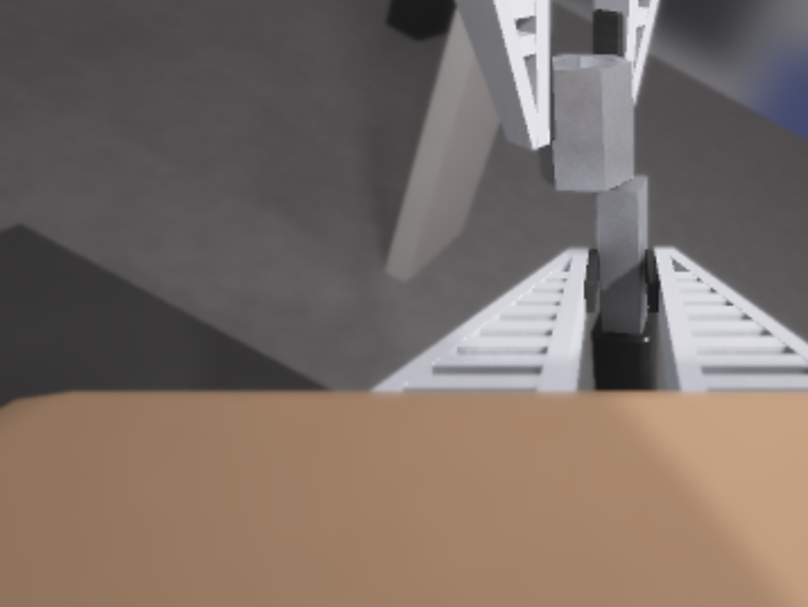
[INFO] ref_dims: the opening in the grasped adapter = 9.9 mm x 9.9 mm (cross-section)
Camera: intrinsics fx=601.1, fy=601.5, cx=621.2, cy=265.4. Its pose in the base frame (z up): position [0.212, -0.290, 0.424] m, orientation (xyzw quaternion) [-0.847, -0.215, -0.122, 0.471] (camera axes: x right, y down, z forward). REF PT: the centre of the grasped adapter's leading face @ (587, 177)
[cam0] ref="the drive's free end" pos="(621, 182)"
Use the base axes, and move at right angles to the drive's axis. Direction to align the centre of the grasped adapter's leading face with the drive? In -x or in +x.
+x
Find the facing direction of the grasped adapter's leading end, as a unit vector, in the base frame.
[0.44, 0.00, -0.90]
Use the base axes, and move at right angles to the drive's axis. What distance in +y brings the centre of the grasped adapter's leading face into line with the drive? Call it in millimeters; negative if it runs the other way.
1
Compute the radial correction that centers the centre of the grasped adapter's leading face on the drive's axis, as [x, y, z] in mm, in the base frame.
[6.3, 0.7, 3.1]
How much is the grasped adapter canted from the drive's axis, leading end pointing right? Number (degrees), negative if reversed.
0
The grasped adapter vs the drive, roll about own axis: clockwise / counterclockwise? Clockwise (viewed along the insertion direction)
Clockwise
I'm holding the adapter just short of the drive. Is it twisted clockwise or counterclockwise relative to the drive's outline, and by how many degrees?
Clockwise, 25 degrees.
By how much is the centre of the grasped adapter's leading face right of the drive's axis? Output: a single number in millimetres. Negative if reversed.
-7
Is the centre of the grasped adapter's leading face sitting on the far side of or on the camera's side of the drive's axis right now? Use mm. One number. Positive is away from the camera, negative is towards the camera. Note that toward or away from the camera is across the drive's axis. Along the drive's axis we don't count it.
1
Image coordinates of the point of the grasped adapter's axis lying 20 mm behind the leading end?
(582, 78)
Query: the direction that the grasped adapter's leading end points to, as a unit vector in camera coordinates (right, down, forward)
[0.02, 0.88, 0.47]
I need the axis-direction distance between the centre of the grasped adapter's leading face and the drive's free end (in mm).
1 mm
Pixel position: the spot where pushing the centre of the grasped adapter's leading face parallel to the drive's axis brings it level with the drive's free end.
(587, 181)
